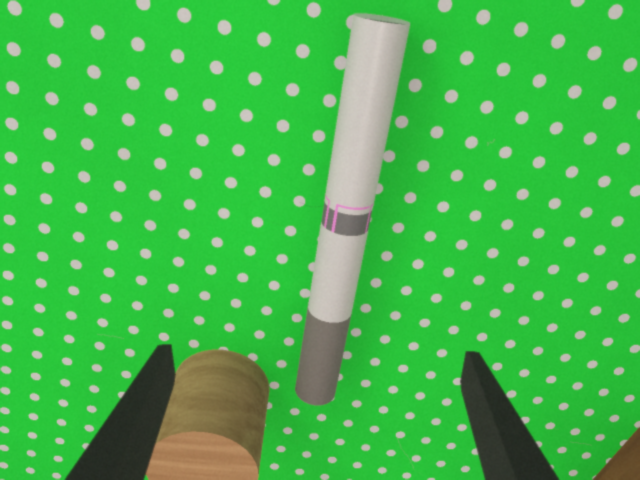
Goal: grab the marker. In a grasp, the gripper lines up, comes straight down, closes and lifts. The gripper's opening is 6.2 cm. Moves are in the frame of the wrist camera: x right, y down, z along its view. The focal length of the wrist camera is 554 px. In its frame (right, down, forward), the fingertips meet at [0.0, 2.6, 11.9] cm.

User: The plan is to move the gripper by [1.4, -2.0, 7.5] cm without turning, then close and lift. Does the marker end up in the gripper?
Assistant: Yes

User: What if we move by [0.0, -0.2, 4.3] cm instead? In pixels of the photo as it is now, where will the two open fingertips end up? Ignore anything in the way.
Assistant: [212, 319] and [425, 324]
